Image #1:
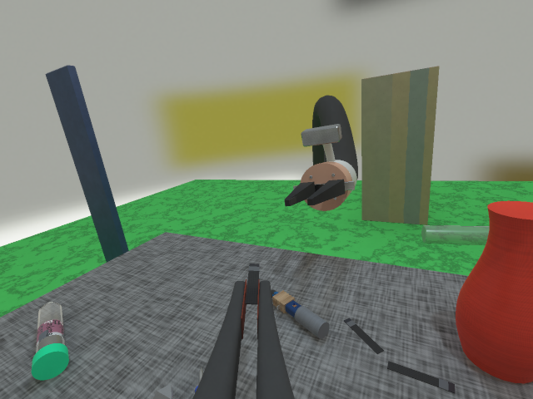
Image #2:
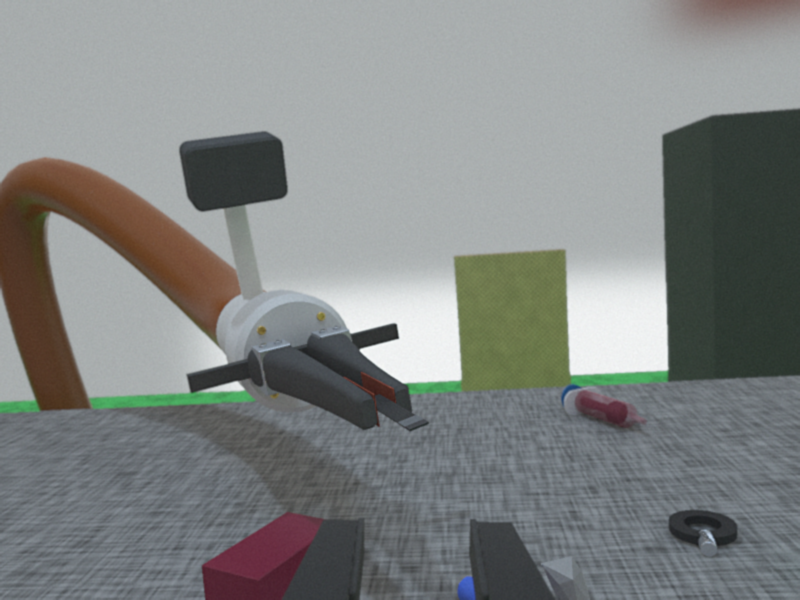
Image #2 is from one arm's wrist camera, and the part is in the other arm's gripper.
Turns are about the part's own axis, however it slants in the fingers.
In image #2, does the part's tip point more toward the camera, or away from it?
toward
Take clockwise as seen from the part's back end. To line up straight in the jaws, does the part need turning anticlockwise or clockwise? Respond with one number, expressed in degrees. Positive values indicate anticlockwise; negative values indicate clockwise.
4
